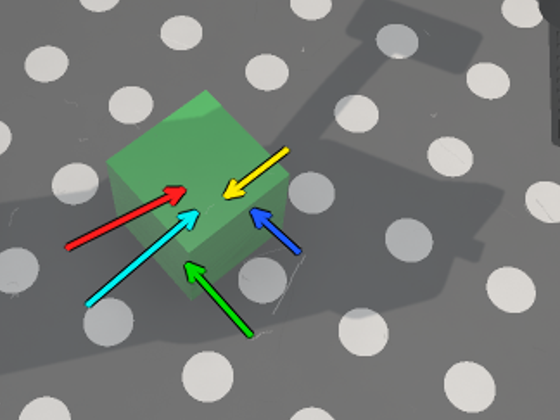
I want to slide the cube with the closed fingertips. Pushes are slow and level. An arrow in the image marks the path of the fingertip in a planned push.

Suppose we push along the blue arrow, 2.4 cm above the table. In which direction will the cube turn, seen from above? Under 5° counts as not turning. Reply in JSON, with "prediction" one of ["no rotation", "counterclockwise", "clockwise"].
{"prediction": "counterclockwise"}
